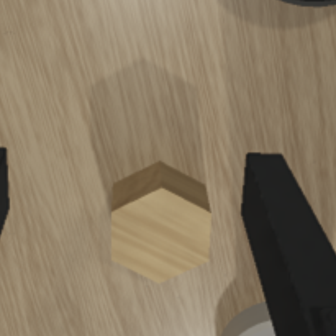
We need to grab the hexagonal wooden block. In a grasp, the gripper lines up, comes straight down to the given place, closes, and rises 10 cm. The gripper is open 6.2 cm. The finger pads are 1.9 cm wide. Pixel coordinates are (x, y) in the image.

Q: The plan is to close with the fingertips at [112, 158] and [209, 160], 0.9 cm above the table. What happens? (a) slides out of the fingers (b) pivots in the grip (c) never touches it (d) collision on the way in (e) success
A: a
